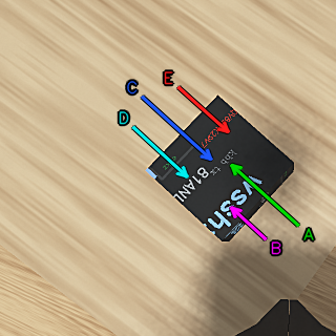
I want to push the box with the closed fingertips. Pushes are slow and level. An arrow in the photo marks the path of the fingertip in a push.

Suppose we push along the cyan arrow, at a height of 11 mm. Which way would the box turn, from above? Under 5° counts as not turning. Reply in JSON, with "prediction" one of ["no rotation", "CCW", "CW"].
{"prediction": "CCW"}
